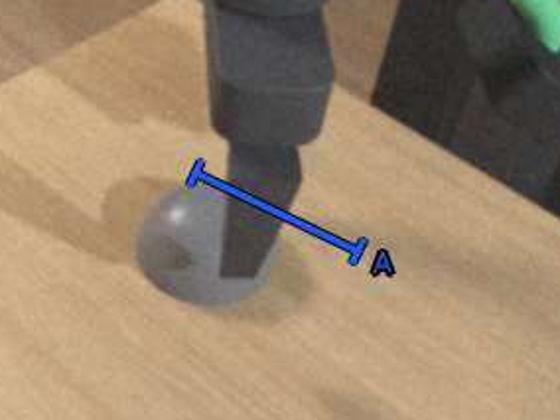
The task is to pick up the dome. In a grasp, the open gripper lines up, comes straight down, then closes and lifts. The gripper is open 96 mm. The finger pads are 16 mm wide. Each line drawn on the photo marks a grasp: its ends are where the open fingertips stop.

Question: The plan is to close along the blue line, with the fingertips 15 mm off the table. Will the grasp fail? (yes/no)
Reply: yes
